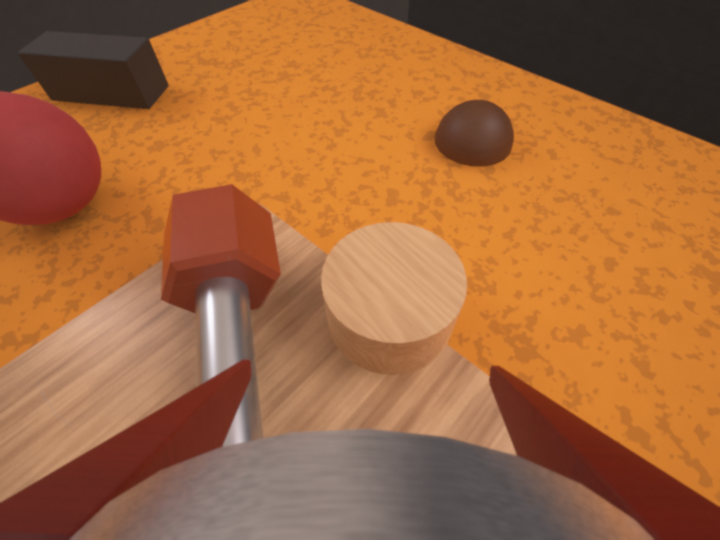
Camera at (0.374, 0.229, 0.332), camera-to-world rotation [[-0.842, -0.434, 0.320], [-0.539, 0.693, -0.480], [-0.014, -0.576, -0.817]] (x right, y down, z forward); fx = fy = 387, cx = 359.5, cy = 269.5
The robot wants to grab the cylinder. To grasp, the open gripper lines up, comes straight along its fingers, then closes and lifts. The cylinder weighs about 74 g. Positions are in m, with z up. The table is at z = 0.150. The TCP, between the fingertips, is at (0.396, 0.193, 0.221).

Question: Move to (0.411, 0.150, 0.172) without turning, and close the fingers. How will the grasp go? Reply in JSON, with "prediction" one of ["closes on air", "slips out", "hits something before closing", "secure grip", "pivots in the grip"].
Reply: {"prediction": "secure grip"}

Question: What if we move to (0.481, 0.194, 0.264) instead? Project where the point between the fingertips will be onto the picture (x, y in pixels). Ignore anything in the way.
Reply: (107, 157)

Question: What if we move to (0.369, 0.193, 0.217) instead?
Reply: (450, 424)

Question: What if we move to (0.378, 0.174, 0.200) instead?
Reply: (441, 372)

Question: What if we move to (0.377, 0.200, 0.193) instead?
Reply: (407, 448)

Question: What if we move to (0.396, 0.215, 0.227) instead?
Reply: (326, 429)

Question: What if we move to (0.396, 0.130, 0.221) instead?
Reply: (457, 233)

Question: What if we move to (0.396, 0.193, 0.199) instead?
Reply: (369, 393)

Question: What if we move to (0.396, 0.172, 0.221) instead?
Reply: (404, 316)
